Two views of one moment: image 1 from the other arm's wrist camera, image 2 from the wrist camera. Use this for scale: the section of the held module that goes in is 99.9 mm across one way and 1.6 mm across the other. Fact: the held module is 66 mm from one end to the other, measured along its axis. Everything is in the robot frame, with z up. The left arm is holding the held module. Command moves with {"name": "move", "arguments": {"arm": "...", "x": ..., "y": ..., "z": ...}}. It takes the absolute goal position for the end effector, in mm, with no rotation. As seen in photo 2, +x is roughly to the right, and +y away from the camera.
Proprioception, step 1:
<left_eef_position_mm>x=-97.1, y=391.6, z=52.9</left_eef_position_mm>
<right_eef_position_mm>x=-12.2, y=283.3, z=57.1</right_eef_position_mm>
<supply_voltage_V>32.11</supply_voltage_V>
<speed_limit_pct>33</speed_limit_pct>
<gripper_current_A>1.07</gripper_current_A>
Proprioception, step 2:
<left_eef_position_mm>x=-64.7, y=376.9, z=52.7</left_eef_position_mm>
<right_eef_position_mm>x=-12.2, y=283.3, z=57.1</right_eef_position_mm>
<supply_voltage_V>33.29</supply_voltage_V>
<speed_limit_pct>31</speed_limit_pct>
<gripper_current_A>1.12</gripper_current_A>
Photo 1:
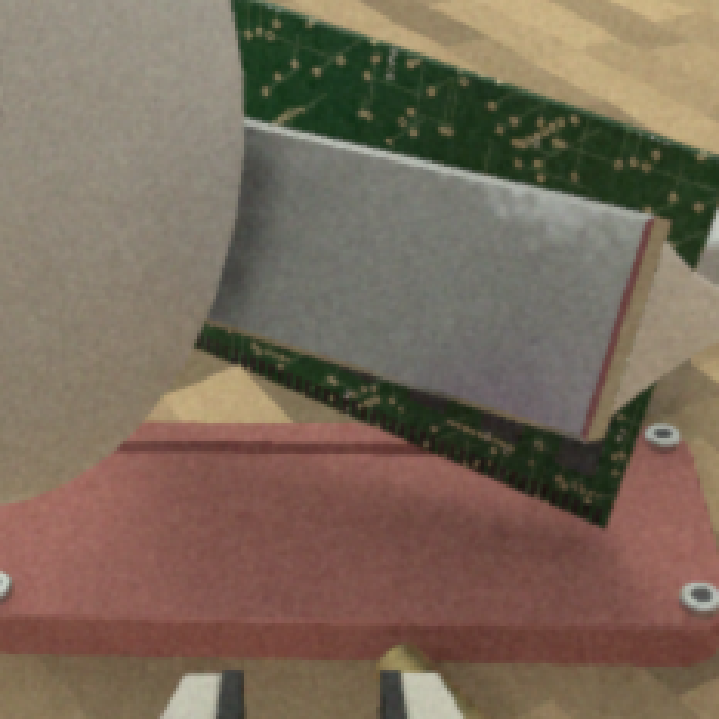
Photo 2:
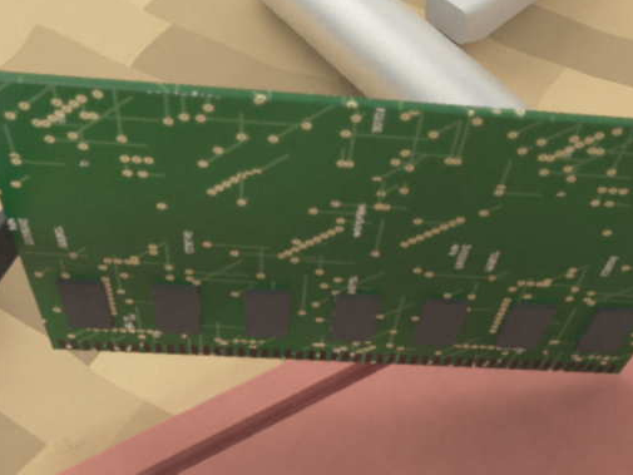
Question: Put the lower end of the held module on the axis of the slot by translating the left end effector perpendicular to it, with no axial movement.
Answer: {"name": "move", "arguments": {"arm": "left", "x": -64.3, "y": 376.4, "z": 52.7}}

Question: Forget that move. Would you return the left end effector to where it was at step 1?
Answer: {"name": "move", "arguments": {"arm": "left", "x": -97.1, "y": 391.6, "z": 52.9}}

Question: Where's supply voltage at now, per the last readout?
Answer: 33.29 V
